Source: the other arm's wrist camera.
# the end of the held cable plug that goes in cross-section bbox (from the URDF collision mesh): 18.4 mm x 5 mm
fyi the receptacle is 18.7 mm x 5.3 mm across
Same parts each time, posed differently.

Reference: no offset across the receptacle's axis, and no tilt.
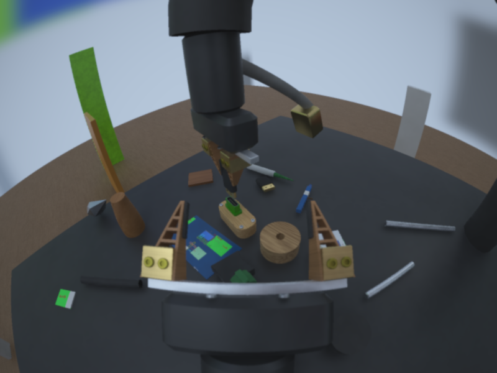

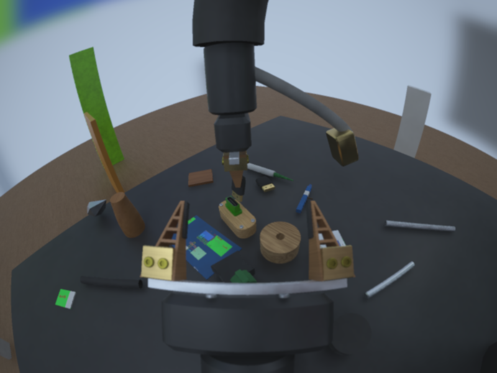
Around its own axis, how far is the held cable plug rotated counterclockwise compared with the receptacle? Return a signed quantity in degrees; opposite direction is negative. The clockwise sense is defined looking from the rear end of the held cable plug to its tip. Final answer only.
0

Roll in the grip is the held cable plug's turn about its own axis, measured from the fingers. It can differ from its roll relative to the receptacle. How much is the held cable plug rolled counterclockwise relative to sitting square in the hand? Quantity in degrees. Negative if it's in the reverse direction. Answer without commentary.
32
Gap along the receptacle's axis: 1.8 mm

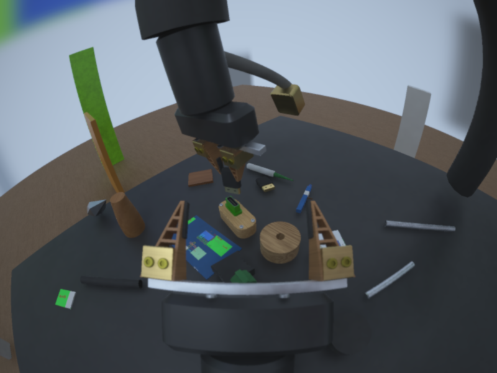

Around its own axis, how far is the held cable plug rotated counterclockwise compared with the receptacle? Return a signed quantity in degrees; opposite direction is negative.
35

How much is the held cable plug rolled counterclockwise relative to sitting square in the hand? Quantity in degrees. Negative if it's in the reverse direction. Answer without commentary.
21
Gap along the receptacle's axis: 18.1 mm

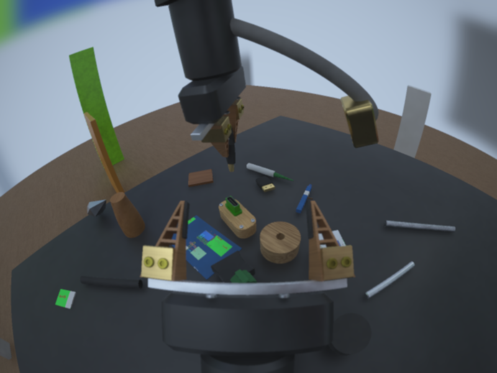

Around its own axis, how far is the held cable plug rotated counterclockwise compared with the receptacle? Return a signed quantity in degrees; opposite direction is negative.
-22

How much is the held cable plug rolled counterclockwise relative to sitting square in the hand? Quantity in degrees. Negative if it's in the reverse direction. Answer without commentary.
26
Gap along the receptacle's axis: 45.2 mm

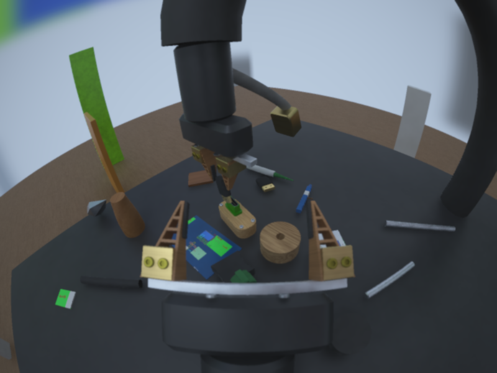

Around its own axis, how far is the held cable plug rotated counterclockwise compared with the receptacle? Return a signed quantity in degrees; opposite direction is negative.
-1

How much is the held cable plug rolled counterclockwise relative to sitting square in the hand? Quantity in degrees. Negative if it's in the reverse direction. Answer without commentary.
-13
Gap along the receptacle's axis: 4.5 mm

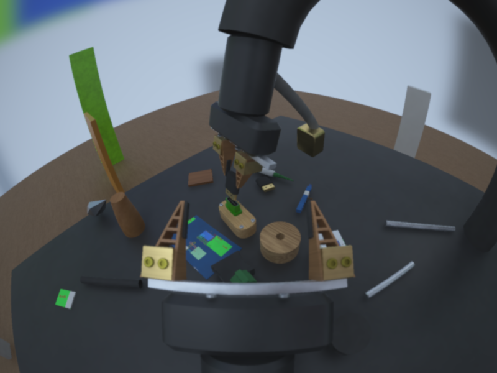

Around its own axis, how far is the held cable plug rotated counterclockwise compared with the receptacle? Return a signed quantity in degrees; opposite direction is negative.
4

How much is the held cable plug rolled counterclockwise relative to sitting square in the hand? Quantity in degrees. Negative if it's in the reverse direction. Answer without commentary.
3
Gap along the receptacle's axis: 7.2 mm

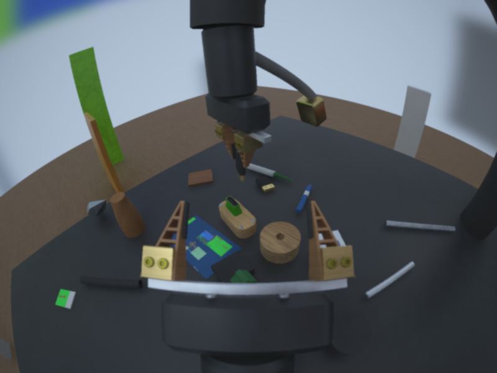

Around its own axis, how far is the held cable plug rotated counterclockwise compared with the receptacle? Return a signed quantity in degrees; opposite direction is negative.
-18

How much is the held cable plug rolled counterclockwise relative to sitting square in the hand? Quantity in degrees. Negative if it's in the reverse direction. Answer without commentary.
-18
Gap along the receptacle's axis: 18.2 mm

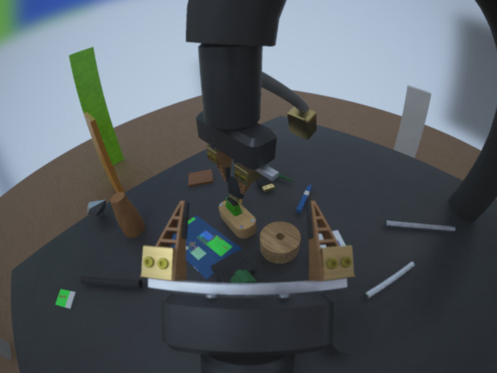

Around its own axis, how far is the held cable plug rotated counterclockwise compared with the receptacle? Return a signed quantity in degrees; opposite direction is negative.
16

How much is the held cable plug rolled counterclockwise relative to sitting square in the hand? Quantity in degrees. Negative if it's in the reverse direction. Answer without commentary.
6
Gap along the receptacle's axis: 2.0 mm
